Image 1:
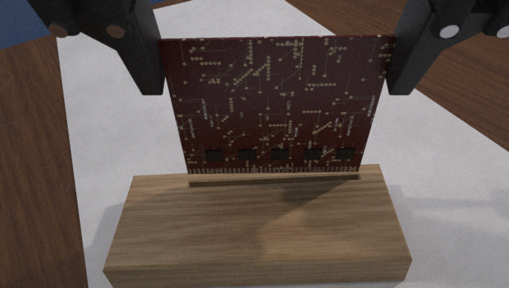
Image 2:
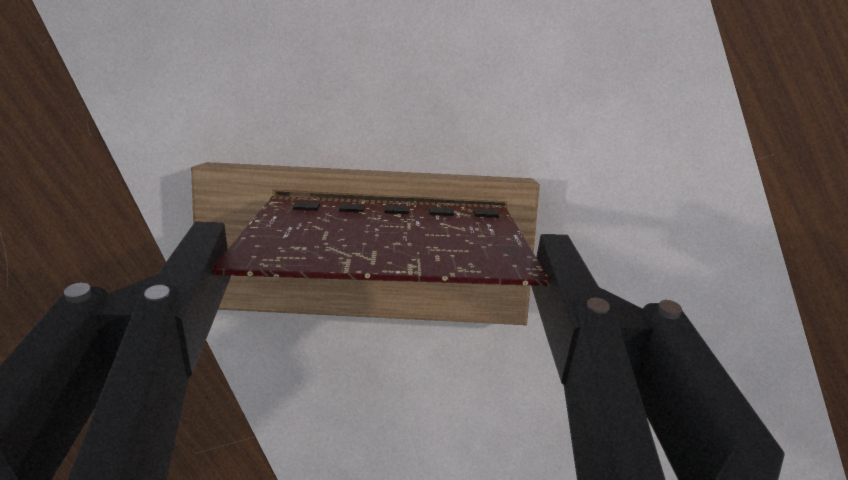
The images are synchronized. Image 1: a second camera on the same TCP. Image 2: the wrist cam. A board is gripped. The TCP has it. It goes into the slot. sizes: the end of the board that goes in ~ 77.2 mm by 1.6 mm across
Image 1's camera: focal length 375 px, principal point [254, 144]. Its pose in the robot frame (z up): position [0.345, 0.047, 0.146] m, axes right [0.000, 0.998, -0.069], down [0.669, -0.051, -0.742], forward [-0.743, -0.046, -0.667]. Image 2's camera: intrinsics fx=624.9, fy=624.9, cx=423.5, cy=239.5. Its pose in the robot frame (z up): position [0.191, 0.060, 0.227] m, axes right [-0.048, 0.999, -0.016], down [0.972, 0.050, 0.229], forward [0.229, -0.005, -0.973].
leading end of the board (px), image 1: [272, 171]
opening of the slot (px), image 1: [272, 180]
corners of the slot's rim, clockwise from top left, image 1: [189, 181], [357, 173], [359, 178], [188, 186]
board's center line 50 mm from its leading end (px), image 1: [275, 83]
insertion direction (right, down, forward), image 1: [0.07, 0.74, 0.67]
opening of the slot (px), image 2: [389, 202]
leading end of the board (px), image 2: [389, 202]
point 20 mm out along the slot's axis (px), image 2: [384, 213]
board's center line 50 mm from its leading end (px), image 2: [384, 251]
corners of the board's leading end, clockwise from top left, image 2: [277, 196], [499, 204], [499, 209], [277, 200]
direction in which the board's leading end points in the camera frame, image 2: [-0.03, -0.31, 0.95]
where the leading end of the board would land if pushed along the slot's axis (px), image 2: [390, 200]
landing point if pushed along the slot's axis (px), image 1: [273, 179]
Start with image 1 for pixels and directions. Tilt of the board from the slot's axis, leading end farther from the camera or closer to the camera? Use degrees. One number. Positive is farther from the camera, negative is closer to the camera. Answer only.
5
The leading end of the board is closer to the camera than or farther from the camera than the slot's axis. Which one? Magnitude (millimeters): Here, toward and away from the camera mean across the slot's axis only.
farther, 1 mm
